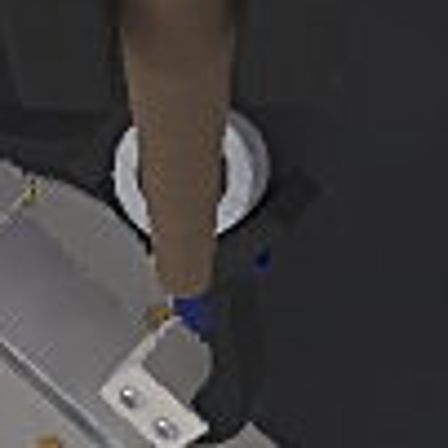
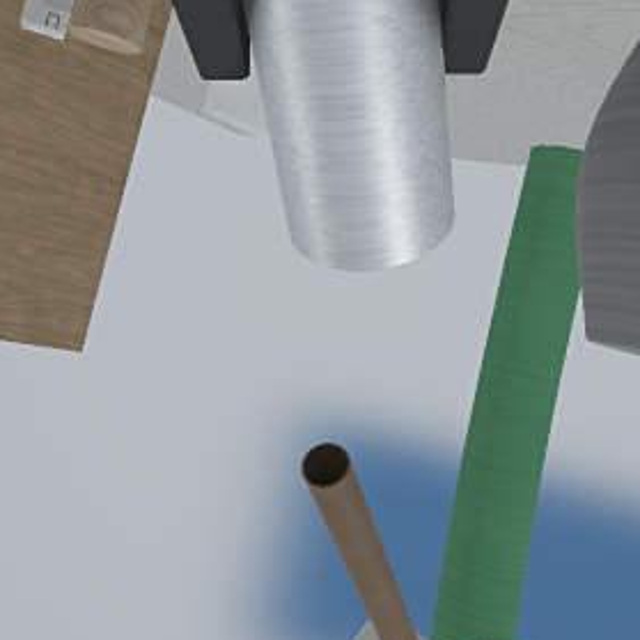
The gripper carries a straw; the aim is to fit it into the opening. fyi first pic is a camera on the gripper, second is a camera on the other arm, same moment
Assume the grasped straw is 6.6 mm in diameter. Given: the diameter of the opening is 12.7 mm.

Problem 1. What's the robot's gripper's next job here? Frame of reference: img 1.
Swing the straw's back end 6 degrees left and 12 degrees toward the bottom of the picture, pivoting on its leading end. Shift the straw 4.1 mm left and 10.4 mm toward the top of the picture. Then slide it straight in.
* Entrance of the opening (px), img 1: (182, 174)
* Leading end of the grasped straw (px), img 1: (184, 271)
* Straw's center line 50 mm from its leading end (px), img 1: (182, 204)
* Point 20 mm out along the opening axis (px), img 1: (164, 179)
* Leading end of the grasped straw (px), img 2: (325, 465)
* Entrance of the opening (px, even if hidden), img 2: (371, 222)
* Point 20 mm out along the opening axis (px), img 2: (389, 353)
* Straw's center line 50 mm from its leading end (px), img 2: (384, 603)
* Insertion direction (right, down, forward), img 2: [-0.13, -0.79, -0.60]
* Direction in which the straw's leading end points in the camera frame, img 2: [-0.19, -0.62, -0.76]
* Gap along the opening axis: 34.4 mm
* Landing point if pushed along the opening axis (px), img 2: (281, 256)
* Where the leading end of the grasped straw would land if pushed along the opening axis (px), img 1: (213, 250)
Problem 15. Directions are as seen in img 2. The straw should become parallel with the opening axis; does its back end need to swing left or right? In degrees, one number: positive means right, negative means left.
-5
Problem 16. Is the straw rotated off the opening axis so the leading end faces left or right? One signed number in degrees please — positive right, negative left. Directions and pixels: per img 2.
-5
